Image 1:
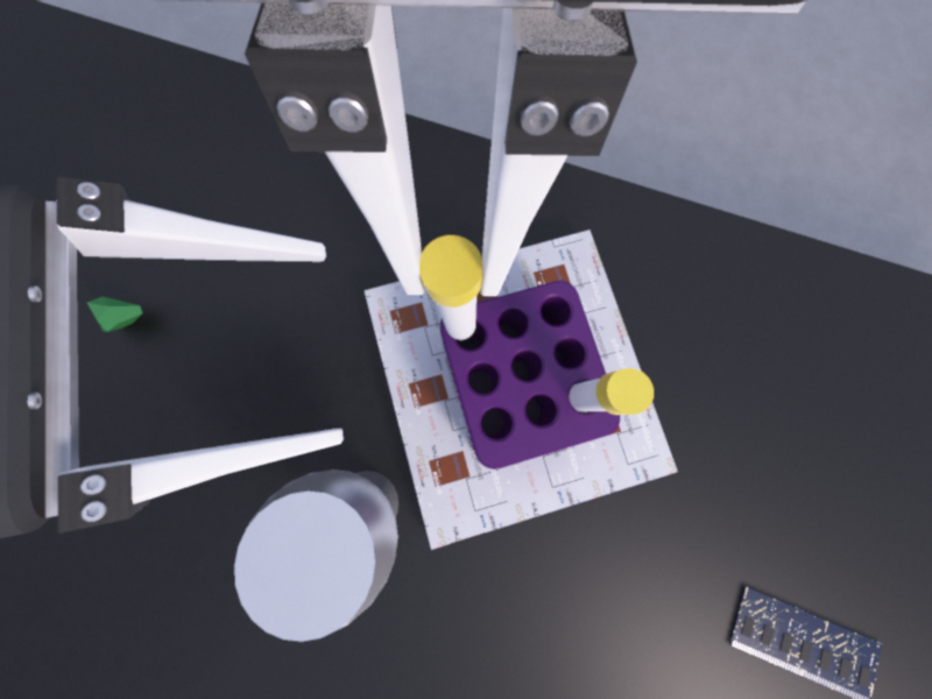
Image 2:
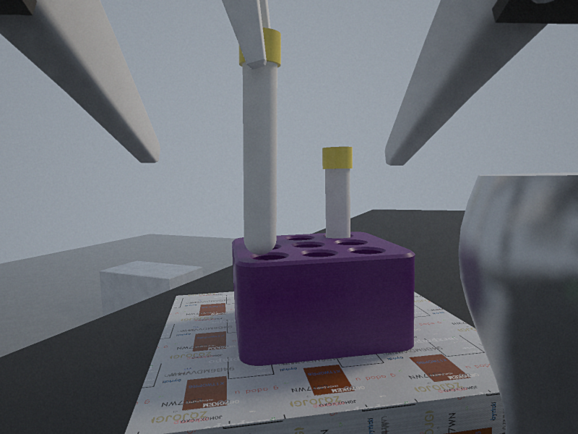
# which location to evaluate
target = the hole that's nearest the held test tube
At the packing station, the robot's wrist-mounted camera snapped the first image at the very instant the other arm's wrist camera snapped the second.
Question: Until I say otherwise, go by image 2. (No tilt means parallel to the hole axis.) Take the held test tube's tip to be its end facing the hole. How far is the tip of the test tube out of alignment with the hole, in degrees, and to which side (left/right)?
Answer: 1.8 degrees, left
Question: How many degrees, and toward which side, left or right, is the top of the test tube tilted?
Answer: 1.8 degrees, right
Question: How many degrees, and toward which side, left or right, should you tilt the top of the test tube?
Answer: 1.8 degrees, left
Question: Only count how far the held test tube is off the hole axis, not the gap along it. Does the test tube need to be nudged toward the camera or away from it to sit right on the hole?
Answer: Away from it
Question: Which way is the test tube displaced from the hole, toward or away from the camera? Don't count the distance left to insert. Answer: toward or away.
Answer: toward
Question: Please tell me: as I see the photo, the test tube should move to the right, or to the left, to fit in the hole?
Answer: To the right
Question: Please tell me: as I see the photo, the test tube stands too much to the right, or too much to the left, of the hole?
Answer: Too much to the left
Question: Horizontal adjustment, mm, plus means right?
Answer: 4.8 mm
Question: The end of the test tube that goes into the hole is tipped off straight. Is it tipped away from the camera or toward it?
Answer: away
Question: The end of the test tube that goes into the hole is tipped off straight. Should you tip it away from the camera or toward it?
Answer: toward
